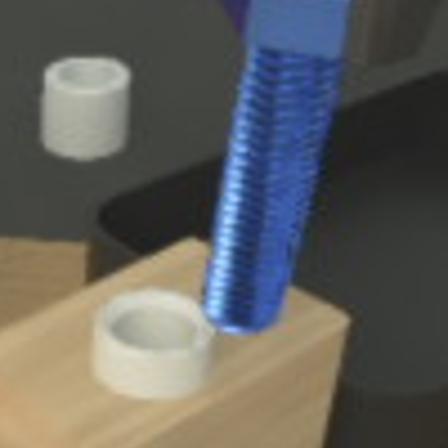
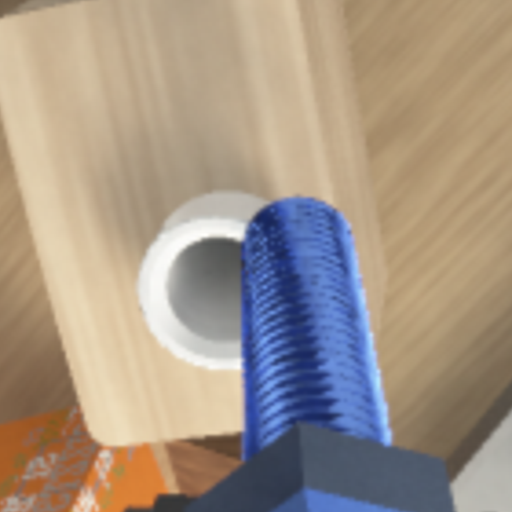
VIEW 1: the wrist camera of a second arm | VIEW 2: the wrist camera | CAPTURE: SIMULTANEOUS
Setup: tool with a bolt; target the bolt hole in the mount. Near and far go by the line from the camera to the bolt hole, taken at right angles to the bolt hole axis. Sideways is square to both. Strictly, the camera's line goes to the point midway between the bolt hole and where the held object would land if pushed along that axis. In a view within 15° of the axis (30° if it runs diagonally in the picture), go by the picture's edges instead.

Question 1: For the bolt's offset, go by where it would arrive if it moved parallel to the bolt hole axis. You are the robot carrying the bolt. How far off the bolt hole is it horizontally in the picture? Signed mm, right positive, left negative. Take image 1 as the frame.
+16.3 mm
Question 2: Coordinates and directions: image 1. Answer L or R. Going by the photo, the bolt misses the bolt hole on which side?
R
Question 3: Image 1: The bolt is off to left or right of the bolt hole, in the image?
Right
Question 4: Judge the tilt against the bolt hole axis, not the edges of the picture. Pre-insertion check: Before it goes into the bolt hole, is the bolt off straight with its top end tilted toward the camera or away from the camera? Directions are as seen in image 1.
Its top end is tilted 10° toward the camera.
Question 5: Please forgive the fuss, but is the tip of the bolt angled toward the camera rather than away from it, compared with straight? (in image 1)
No
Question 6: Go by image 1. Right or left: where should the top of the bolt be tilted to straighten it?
left
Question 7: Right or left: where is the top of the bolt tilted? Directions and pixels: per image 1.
right
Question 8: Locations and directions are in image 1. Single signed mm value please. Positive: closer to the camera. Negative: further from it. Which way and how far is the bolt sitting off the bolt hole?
2.3
